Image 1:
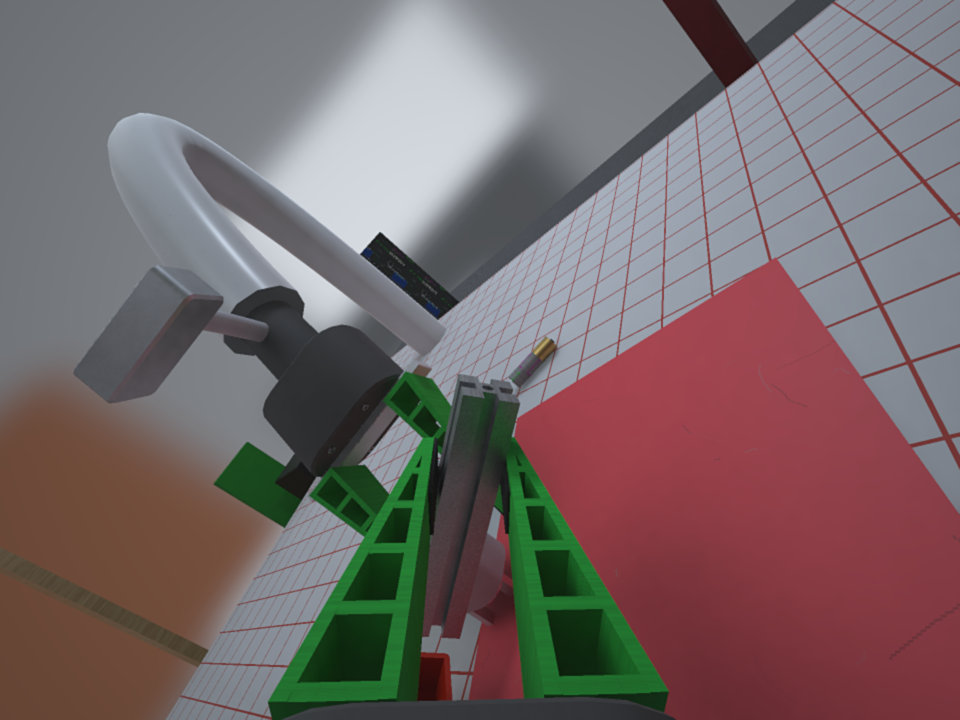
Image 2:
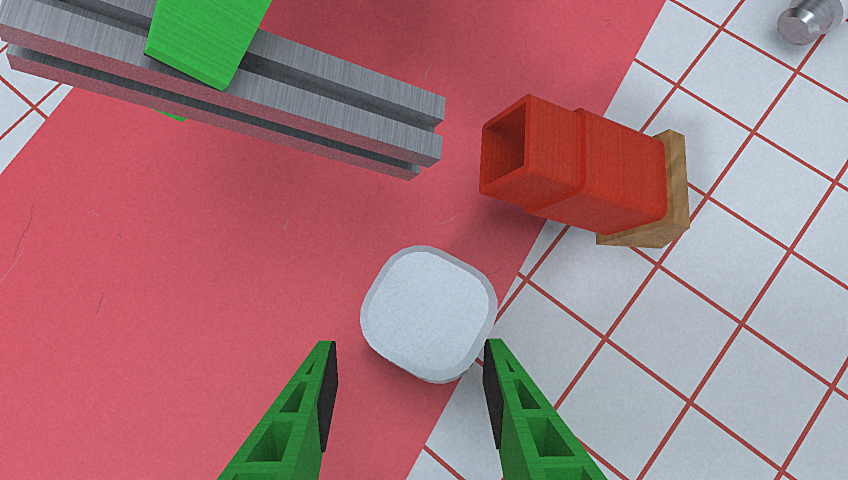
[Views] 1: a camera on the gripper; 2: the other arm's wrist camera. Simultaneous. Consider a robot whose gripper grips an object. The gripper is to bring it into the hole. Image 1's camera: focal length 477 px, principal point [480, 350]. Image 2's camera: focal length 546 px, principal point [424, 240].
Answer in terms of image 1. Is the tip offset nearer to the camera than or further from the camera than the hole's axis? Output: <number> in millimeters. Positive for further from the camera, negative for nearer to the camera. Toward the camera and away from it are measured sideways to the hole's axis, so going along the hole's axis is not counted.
6.5

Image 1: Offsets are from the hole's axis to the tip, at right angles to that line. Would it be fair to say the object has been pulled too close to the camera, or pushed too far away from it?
pushed

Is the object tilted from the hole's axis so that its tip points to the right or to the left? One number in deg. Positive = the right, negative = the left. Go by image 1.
0.0

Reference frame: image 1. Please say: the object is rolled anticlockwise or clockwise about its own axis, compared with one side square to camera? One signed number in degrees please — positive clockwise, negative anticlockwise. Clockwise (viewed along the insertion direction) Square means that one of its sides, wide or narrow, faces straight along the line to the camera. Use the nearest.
-12.7

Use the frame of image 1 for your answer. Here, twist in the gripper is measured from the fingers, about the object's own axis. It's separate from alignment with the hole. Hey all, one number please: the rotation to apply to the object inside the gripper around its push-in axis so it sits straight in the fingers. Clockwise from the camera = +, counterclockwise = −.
5.6°

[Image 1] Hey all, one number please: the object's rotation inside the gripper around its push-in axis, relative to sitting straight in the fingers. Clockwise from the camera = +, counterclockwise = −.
-5.6°

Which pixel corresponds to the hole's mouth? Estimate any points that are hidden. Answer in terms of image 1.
[419, 680]

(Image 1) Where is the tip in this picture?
[434, 616]

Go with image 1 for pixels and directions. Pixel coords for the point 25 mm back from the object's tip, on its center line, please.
[445, 567]

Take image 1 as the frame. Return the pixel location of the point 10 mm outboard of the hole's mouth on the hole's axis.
[424, 662]

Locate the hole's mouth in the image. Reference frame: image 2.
[503, 145]

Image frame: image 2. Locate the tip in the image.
[426, 140]

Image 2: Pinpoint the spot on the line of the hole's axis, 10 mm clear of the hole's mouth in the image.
[478, 137]

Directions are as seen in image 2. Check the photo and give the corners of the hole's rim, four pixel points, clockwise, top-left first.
[486, 128], [525, 101], [524, 165], [483, 186]

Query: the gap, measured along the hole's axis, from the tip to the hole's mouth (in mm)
27.8

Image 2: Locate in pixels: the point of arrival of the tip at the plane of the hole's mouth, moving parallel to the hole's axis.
[500, 164]

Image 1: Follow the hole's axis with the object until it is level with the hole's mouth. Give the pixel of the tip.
[422, 666]

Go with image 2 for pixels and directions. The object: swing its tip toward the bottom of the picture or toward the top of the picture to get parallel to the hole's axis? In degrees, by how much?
0.0 deg
